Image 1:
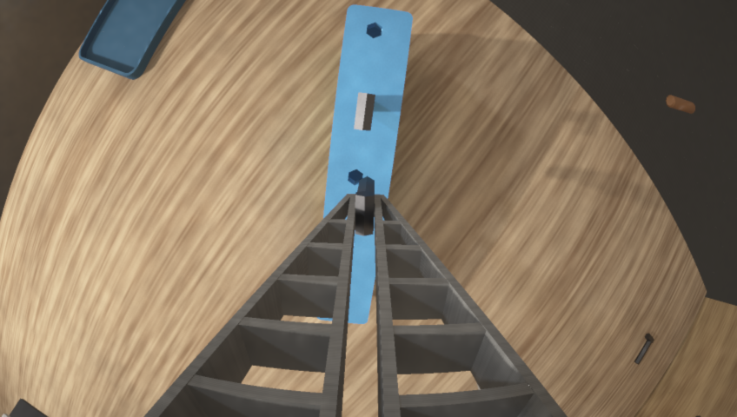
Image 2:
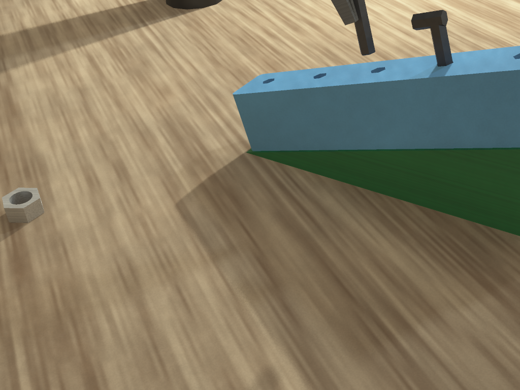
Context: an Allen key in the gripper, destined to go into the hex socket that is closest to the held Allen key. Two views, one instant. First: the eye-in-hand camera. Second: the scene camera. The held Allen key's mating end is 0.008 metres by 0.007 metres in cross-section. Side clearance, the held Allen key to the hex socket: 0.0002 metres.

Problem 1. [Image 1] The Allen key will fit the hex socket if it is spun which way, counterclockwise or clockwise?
clockwise
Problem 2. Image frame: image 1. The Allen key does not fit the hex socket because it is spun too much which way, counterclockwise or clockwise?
counterclockwise
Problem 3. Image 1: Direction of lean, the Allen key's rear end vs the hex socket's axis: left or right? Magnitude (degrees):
Left, 2.7°
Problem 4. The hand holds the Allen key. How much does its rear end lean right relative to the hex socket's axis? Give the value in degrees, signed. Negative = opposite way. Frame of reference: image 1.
-2.7
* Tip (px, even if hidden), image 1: x=367, y=184
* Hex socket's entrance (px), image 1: x=355, y=177
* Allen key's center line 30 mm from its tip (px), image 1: x=365, y=202
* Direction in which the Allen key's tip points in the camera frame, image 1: [0.04, -0.30, 0.95]
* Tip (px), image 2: x=368, y=53
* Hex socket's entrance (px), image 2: x=378, y=70
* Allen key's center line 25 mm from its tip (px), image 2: x=357, y=4
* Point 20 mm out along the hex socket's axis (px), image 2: x=369, y=33
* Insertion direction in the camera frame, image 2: [0.30, 0.86, 0.41]
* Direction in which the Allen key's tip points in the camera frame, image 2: [0.27, 0.88, 0.38]
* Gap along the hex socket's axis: 11.3 mm
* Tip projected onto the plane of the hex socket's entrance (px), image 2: x=373, y=74
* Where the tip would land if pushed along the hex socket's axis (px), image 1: x=366, y=178
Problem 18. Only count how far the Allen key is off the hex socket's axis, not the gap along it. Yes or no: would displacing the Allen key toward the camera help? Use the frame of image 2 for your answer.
No
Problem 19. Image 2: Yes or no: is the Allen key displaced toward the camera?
Yes
